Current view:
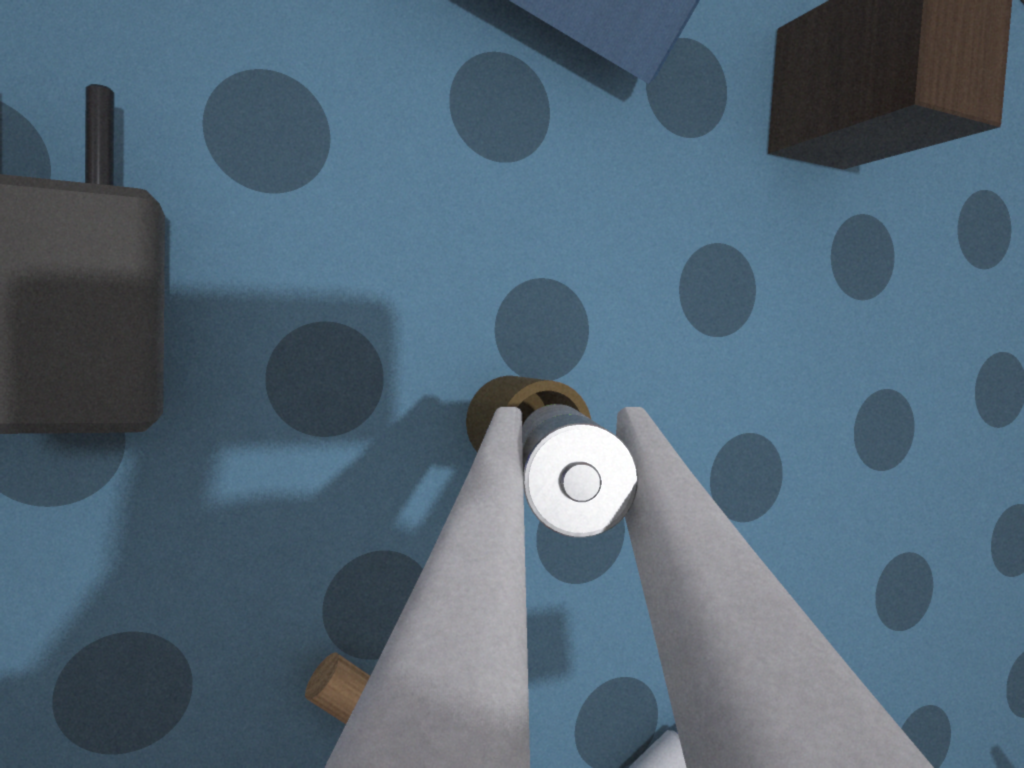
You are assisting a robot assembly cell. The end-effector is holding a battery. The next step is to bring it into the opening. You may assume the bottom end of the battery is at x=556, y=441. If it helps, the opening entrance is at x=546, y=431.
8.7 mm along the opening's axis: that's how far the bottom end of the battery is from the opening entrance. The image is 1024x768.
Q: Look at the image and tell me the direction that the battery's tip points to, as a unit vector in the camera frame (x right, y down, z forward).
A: [0.00, -0.02, 1.00]
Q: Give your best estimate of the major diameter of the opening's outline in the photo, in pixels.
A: 82
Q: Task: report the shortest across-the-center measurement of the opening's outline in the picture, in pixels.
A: 74
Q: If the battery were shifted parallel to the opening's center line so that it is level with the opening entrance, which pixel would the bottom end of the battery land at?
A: x=537, y=435
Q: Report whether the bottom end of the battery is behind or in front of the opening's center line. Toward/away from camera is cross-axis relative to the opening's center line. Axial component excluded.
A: In front
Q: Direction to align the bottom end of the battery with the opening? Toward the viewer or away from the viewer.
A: Away
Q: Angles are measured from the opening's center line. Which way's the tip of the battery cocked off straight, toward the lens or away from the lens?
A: Away
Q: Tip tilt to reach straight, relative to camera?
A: 22° toward the camera.
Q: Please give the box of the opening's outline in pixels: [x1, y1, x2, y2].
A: [508, 390, 583, 472]
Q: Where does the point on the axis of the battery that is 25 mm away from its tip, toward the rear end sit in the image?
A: x=565, y=456
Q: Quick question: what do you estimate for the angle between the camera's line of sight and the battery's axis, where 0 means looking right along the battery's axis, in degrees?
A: 7
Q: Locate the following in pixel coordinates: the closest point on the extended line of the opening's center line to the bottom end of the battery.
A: x=565, y=436
